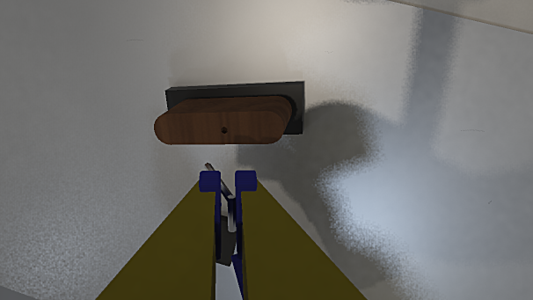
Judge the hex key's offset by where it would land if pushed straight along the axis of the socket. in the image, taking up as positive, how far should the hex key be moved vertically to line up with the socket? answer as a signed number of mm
+11 mm
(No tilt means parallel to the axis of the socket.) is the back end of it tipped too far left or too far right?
right
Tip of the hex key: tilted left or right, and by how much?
Left by 30°
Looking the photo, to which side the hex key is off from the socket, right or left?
Left
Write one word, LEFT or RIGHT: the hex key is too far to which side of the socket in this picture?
LEFT
